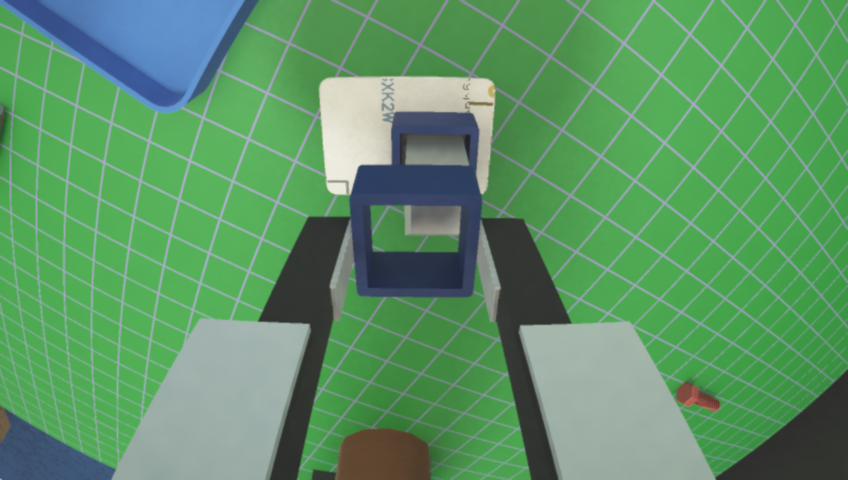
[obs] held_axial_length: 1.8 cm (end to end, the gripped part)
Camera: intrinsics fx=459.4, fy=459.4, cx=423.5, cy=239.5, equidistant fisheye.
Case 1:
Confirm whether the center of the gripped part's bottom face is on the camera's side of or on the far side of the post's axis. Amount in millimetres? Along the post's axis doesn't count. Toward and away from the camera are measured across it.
Camera's side, 4.4 mm

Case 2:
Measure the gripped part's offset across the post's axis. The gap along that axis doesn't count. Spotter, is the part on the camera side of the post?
Yes

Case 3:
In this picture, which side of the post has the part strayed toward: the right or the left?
It has strayed toward the left.

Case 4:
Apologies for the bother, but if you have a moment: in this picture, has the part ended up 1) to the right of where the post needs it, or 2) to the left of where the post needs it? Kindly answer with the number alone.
2
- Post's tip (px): [437, 211]
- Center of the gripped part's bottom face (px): [415, 215]
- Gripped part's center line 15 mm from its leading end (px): [415, 244]
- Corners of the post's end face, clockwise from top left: [410, 186], [466, 187], [462, 234], [410, 233]
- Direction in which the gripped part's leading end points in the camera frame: [-0.01, -0.56, 0.83]
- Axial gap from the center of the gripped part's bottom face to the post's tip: 9.6 mm
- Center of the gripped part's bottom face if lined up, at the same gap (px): [438, 227]
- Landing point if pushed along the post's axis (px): [415, 199]
